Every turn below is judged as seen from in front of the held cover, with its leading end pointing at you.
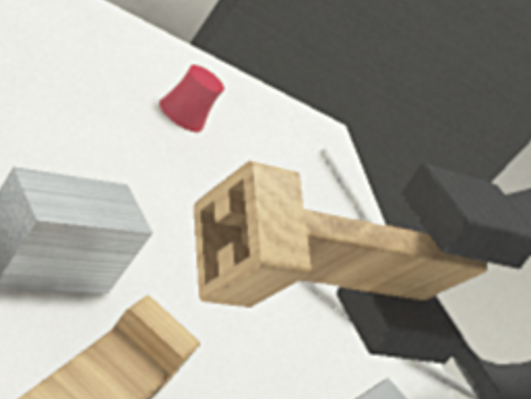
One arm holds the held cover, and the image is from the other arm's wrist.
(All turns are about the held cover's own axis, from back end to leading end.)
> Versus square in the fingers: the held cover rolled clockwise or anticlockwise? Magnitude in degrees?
Clockwise, 29°
